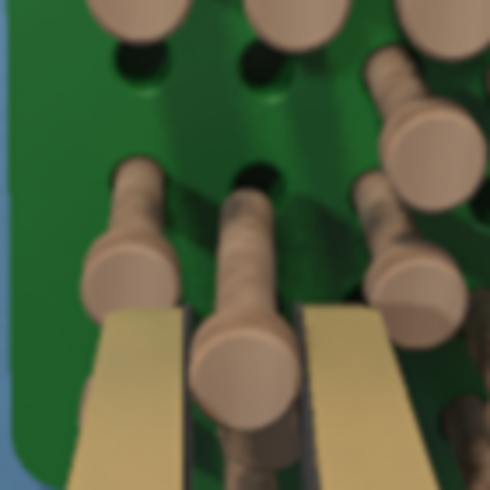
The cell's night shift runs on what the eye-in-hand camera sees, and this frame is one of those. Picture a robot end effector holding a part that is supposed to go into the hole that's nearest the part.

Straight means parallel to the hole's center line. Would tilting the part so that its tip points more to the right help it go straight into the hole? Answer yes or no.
no

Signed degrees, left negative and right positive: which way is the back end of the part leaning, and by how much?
-2°

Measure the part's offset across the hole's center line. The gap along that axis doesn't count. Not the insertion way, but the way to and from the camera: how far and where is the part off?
0.9 mm too close to the camera

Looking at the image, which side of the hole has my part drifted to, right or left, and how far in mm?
Left, 1.7 mm
